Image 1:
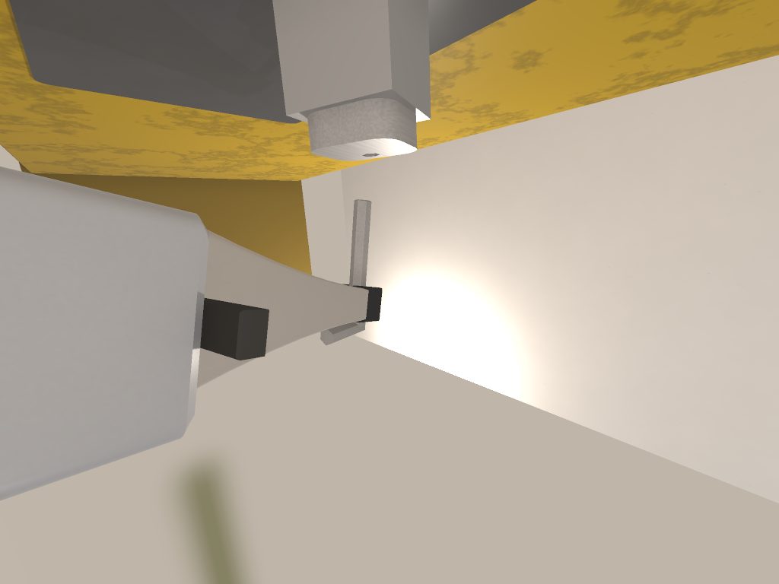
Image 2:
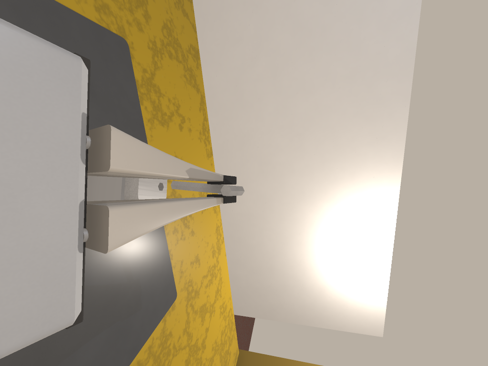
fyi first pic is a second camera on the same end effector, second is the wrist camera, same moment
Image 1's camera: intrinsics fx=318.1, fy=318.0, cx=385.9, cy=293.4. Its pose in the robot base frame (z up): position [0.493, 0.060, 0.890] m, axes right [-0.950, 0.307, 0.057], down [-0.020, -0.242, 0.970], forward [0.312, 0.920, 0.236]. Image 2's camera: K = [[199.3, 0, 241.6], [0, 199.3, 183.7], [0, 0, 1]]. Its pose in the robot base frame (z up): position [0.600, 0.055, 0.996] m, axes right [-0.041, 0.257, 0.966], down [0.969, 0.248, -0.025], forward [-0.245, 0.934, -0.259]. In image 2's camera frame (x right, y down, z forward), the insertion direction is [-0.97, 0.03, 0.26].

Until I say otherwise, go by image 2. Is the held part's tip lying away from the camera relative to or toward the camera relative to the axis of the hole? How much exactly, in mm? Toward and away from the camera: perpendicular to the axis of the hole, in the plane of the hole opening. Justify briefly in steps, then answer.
Image 2: leading end at (173, 184), hole at (161, 186)
Image 1: leading end at (362, 200), hole at (371, 155)
Let g be the gap along the axis, d the offset away from image 2's camera, and s the offset downward in image 2
s ≈ -1.6 mm
In image 2 it looks 11.1 mm out along the axis: 0.8 g + 0.6 d = 11.1
In image 1 it looks 21.0 mm out along the axis: 0.98 g + 0.14 d + 0.1 s = 21.0
Solving: g = 23.4 mm, d = -12.7 mm
Final answer: Toward, 12.7 mm
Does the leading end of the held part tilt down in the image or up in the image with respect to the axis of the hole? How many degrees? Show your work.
Leading end at (173, 184)
50 mm back along its center line: (219, 189)
If it were straight, that would be at (221, 183)
The difference has a component of 5.4 px down in the image
At about 1.12 px/mm, that's 5.4 / 1.12 = 4.8 mm
Its back end leans asin(4.8 / 50) = 6° that way, so its leading end points up in the image
Final answer: Up, 6°
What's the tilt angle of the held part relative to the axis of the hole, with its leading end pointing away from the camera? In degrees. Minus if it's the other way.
6
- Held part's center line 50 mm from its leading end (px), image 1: (356, 295)
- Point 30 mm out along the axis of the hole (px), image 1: (374, 213)
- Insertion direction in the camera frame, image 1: [-0.06, -0.97, -0.24]
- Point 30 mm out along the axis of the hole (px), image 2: (186, 186)
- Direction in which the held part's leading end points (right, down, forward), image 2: [-0.93, -0.07, 0.36]
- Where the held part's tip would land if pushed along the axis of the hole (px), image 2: (153, 185)
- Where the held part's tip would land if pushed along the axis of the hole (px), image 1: (359, 151)
